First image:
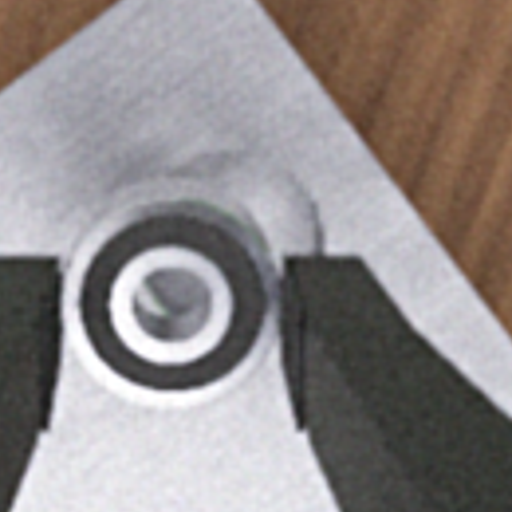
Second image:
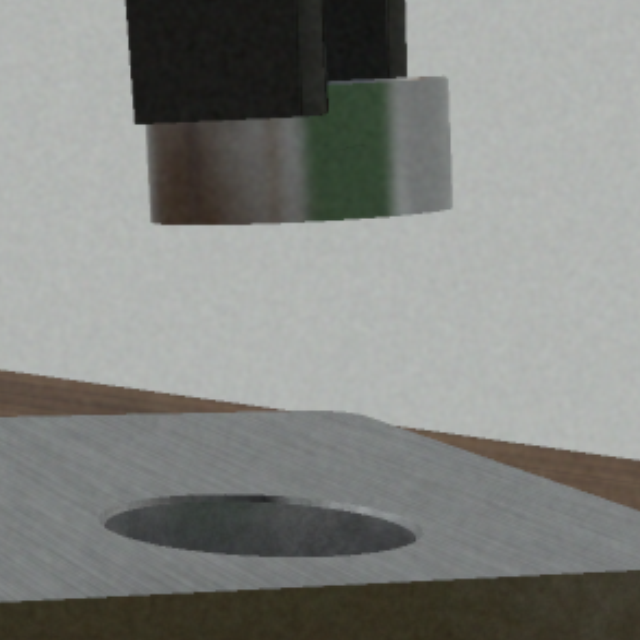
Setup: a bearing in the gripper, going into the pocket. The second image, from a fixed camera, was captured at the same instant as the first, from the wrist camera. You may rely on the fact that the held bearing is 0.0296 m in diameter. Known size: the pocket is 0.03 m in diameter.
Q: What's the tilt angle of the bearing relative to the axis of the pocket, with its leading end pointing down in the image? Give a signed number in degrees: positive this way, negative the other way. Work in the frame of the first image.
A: -5

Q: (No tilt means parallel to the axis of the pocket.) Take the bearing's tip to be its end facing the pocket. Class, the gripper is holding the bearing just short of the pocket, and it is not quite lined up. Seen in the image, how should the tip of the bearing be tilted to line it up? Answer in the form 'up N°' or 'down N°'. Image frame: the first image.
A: down 5°

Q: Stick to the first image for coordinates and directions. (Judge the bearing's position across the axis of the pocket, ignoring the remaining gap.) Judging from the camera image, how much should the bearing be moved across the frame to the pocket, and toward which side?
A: 9.9 mm toward the right

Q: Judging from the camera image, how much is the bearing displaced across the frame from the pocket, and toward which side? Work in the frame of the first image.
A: 9.9 mm toward the left
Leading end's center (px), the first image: [170, 278]
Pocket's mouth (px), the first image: [230, 246]
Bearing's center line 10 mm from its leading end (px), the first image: [171, 299]
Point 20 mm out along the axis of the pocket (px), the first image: [237, 269]
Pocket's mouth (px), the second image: [260, 523]
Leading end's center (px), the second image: [301, 214]
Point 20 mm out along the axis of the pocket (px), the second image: [270, 316]
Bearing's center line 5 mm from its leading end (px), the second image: [299, 162]
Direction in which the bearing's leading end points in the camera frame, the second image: [0.05, 0.98, 0.17]
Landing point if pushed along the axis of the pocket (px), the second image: [287, 507]
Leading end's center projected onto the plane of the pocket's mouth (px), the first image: [169, 243]
